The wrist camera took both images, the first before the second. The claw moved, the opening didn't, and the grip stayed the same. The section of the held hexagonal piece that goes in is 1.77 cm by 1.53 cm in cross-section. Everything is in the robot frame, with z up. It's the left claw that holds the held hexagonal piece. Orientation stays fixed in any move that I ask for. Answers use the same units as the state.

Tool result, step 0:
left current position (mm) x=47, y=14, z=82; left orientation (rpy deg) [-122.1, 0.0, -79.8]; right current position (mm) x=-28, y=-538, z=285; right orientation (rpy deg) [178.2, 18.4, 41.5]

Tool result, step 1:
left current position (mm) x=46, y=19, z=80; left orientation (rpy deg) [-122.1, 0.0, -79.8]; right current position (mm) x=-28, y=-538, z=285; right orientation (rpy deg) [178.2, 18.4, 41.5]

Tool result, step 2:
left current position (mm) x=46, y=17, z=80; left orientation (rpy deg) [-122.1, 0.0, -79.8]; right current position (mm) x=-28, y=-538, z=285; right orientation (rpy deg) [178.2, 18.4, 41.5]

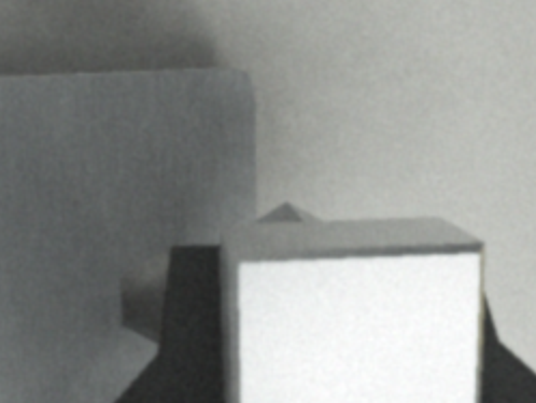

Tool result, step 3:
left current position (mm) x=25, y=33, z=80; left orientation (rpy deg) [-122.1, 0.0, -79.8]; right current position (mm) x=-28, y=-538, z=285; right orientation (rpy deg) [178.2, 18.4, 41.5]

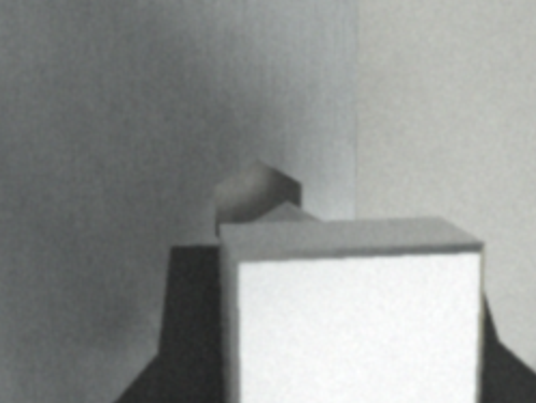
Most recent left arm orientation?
[-122.1, 0.0, -79.8]
